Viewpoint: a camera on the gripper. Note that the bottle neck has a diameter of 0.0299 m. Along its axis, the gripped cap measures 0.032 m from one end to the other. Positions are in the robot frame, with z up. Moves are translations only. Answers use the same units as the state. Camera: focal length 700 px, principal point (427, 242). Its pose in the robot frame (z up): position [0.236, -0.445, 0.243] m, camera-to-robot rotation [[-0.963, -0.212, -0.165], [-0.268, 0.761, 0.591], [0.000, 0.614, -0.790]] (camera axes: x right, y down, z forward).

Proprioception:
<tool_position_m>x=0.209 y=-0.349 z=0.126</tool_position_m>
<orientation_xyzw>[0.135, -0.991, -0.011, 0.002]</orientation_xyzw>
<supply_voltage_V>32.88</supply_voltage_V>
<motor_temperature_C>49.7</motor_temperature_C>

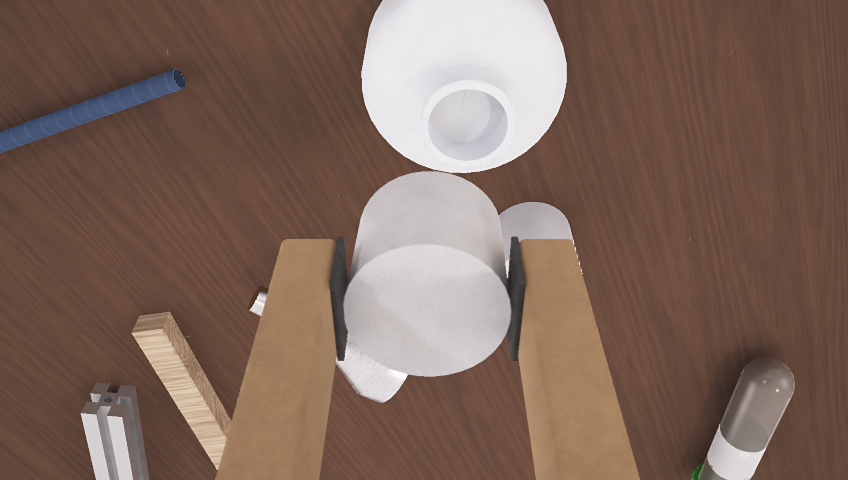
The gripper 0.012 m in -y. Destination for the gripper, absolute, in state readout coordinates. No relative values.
x=0.209 y=-0.361 z=0.126
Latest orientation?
[0.135, -0.991, -0.011, 0.002]
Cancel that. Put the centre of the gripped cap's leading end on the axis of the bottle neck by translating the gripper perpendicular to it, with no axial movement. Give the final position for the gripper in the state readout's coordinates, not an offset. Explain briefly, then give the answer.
Now at x=0.209 y=-0.349 z=0.126
Move by x=-0.011 y=-0.005 z=0.000
x: 0.209 - 0.011 = 0.198
y: -0.349 - 0.005 = -0.354
z: 0.126 + 0.000 = 0.126
Answer: x=0.198 y=-0.354 z=0.126
